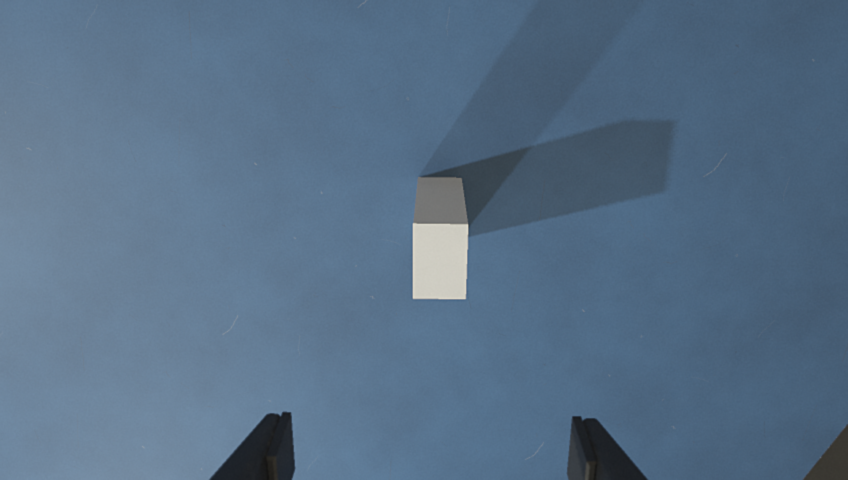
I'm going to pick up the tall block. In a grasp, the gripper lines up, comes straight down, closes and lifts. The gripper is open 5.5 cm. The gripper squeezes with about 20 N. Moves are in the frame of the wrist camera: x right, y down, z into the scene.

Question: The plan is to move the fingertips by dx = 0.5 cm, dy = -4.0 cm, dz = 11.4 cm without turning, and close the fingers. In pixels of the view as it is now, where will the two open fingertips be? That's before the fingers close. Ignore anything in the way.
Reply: (365, 241) and (515, 243)

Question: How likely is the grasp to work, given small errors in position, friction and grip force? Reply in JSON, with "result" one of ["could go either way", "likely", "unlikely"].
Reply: {"result": "likely"}

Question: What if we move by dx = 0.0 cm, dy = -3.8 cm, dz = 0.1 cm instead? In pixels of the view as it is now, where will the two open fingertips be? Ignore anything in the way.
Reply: (294, 249) and (567, 252)

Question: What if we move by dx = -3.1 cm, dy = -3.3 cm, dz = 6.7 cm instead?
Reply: (232, 264) and (416, 266)
